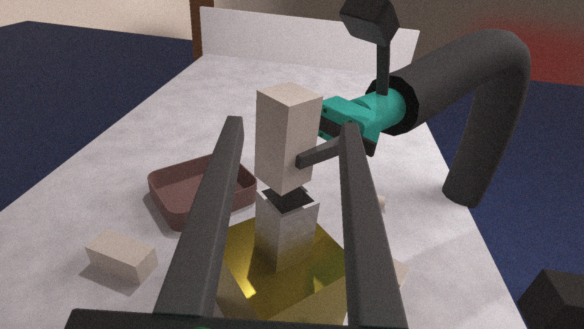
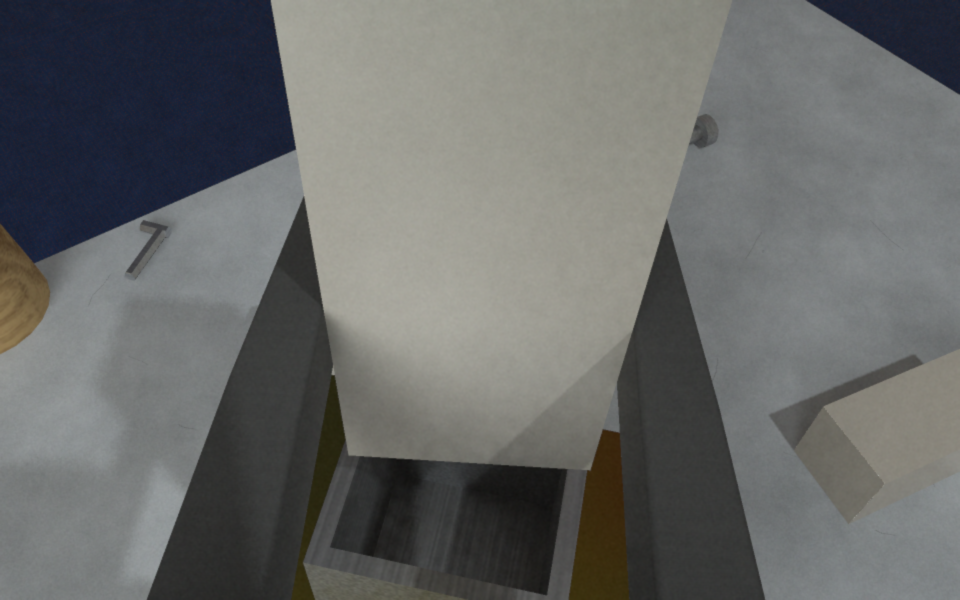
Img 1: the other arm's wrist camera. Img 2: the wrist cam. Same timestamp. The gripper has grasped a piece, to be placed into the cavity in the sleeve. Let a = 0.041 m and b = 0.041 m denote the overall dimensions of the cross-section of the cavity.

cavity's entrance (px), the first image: [287, 196]
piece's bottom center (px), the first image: [282, 178]
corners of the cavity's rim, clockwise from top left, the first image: [261, 191], [292, 180], [315, 201], [281, 214]
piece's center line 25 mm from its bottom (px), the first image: [284, 156]
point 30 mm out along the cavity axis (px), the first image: [290, 172]
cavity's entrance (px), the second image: [461, 472]
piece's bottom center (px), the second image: [475, 362]
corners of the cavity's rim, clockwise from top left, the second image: [389, 368], [577, 405], [547, 595], [329, 547]
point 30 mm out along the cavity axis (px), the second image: [464, 391]
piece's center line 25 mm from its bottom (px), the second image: [480, 273]
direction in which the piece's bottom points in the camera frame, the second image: [-0.03, 0.62, 0.79]
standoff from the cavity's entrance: 26.4 mm
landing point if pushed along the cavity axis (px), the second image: [471, 435]
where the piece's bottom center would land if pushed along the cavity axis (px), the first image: [280, 198]
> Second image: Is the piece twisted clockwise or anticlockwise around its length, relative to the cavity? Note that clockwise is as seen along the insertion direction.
anticlockwise
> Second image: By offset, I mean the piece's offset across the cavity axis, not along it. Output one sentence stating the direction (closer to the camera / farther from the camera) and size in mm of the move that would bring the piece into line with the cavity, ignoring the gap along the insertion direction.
Move it 8.4 mm closer to the camera.
